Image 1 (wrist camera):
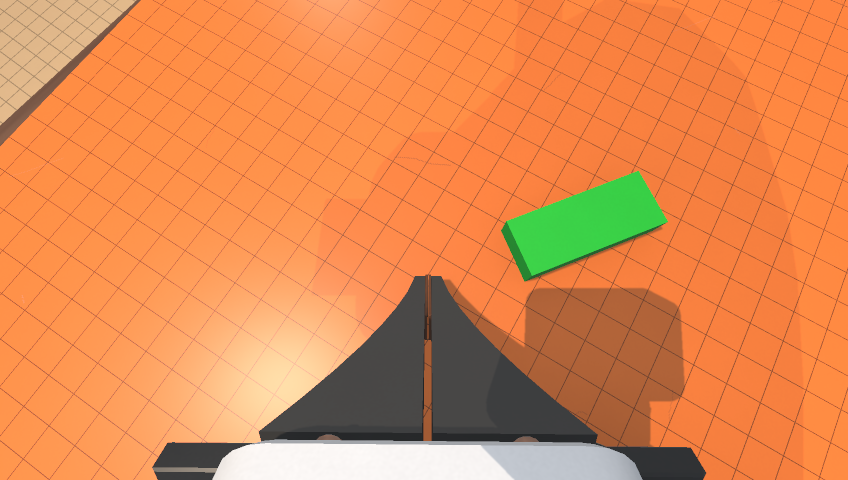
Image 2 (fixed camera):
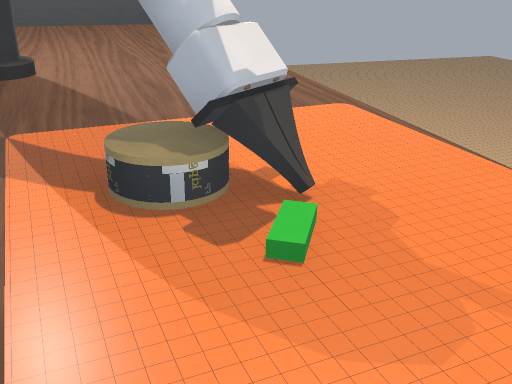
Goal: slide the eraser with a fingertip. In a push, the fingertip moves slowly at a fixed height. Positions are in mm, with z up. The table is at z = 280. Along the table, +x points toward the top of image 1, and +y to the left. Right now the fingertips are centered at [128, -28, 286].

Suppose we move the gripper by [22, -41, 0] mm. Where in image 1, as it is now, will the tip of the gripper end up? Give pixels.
[541, 226]

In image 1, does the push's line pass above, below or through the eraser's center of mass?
Above it

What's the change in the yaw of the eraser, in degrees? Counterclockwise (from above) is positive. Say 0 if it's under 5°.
-8
